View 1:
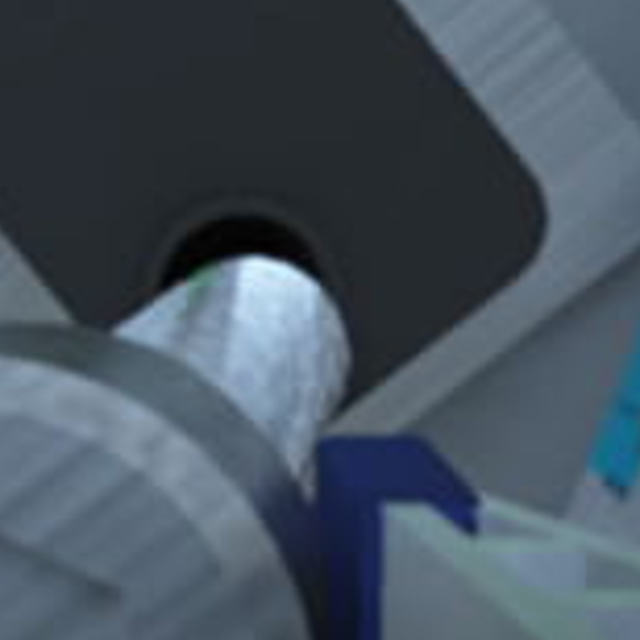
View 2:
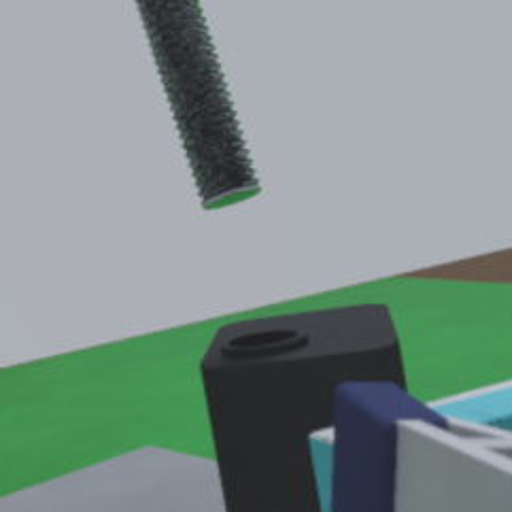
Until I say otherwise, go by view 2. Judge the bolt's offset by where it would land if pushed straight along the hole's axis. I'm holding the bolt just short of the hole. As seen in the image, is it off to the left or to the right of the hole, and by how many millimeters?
To the left, 1.7 mm
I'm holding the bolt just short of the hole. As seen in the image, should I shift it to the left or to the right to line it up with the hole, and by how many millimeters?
To the right, 1.7 mm
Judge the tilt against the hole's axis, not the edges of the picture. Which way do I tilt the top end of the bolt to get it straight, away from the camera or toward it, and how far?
Toward the camera, 12 degrees
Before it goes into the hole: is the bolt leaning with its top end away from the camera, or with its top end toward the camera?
away
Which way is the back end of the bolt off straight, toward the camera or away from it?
Away from the camera, by 12°.
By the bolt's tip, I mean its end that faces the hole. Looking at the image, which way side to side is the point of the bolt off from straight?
Right
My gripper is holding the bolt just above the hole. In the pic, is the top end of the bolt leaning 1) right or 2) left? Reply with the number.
2
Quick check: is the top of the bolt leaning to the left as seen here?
Yes.
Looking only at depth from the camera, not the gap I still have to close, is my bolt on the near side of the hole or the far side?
It's on the far side.
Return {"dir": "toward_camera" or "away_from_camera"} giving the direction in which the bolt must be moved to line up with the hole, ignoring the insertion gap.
{"dir": "toward_camera"}
